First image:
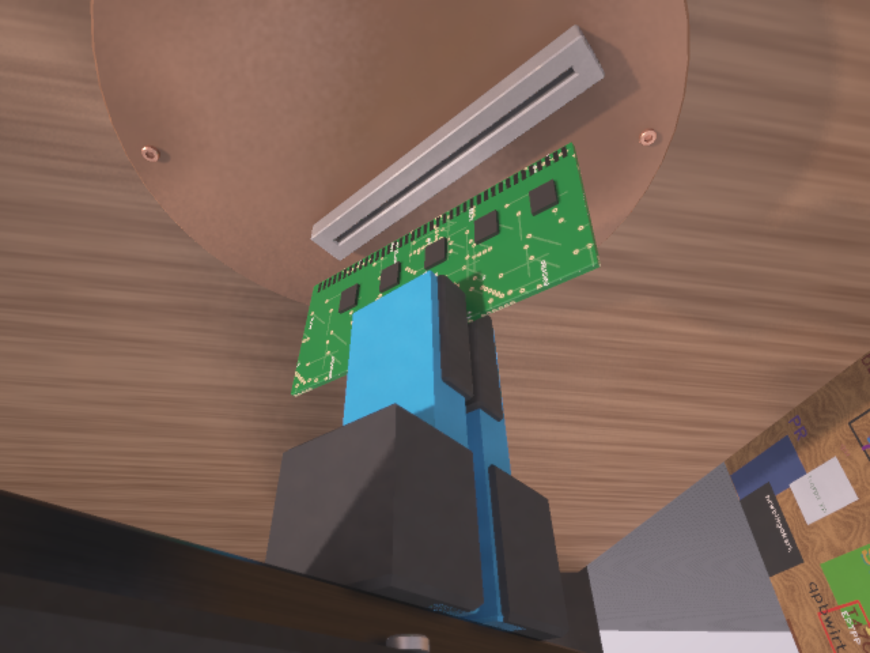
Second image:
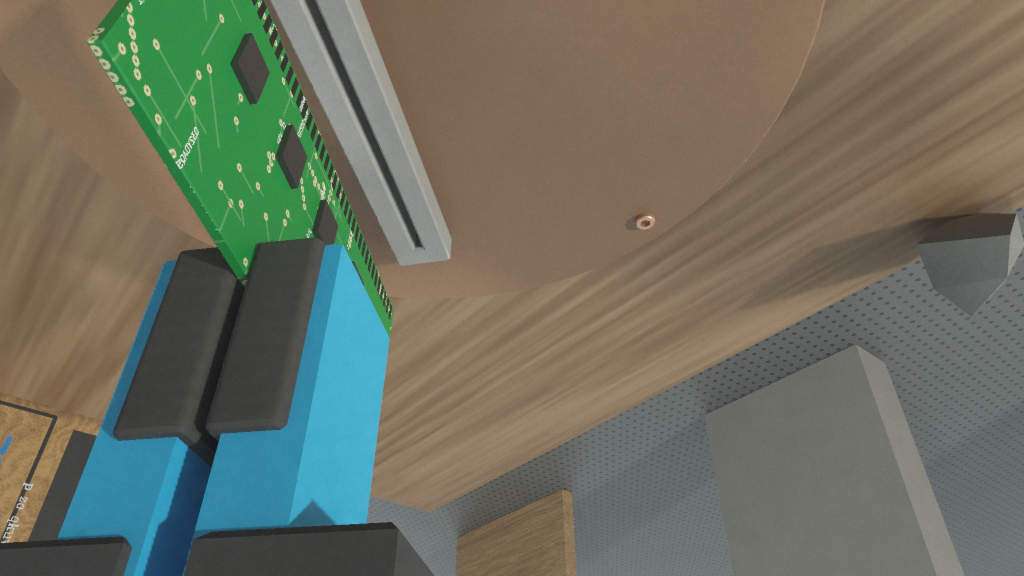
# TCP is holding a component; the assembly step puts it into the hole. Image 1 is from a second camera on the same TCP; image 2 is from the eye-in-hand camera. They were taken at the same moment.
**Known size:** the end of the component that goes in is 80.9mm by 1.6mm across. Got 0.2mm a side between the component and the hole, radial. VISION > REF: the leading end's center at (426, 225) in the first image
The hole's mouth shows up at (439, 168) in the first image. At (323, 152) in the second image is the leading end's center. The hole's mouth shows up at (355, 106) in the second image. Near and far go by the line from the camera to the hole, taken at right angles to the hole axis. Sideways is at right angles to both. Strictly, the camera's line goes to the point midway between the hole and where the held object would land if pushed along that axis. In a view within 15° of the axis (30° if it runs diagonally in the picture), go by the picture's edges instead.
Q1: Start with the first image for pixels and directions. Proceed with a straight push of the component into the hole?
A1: No. Tilt the component's back end 3° to the right, pivoting on its leading end. Twist it 3° anticlockwise, as seen from its back end. Shift the component 4.1 mm to the right and 4.1 mm nearer to the camera. Then slide it straight in.
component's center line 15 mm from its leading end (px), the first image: (423, 269)
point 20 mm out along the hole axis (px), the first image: (442, 216)
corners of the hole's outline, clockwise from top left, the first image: (337, 238), (566, 72), (570, 78), (342, 242)
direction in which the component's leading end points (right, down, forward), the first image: [0.03, -0.79, 0.61]
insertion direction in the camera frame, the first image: [-0.03, -0.77, 0.63]
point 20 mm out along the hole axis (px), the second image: (339, 182)
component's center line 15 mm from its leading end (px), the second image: (305, 214)
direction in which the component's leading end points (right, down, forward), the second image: [0.01, -0.75, 0.66]
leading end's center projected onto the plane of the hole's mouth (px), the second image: (340, 81)
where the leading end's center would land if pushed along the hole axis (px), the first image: (425, 181)

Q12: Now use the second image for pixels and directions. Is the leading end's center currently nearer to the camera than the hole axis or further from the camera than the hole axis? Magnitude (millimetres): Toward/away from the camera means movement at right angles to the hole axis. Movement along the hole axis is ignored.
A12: nearer, 4.6 mm
